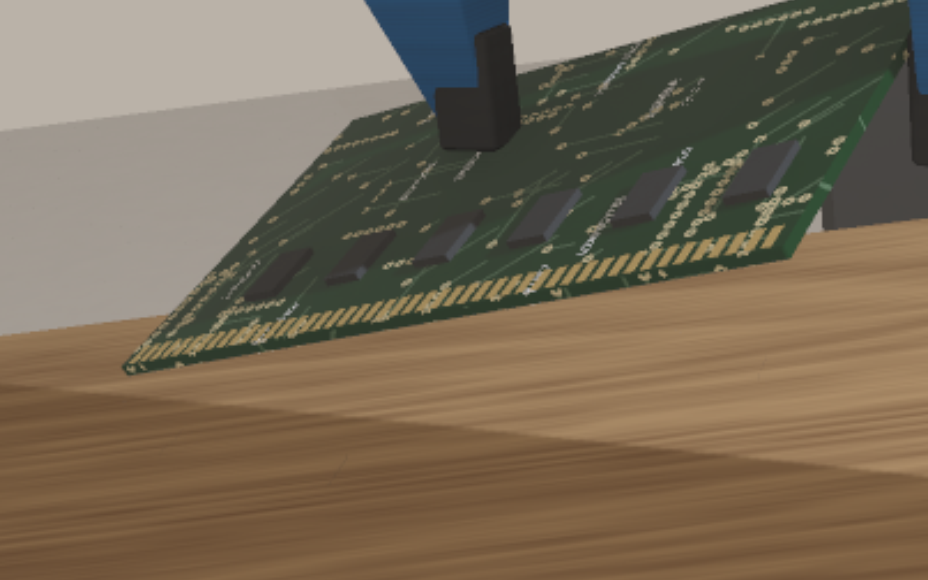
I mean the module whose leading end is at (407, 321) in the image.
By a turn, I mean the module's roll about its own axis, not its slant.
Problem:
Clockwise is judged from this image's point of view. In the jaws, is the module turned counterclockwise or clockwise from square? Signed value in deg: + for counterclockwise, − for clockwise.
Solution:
14.4
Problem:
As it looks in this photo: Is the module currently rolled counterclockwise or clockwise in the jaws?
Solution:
counterclockwise
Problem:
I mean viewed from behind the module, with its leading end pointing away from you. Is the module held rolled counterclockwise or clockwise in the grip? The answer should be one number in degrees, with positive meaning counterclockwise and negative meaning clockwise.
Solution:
-14.4
